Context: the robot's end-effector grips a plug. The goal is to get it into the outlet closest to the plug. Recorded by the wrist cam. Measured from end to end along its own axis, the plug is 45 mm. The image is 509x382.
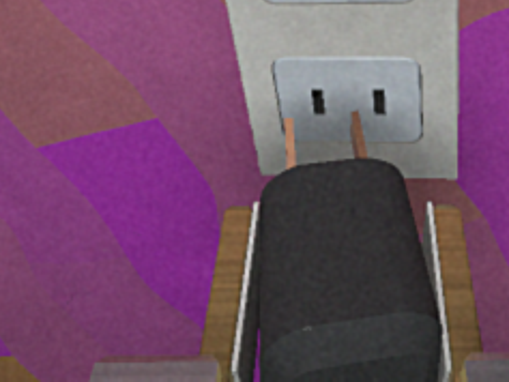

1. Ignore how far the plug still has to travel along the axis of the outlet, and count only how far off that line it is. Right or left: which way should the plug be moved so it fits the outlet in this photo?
right
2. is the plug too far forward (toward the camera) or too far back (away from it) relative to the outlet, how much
too far forward, 1.1 mm
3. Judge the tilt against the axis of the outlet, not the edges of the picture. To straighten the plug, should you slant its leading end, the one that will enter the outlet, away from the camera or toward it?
toward
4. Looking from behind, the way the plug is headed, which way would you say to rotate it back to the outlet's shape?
Counterclockwise.
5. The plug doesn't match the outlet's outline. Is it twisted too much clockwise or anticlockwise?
clockwise
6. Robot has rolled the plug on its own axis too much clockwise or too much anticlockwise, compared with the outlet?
clockwise
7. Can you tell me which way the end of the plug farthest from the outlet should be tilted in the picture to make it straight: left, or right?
Left
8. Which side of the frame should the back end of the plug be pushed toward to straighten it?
Left
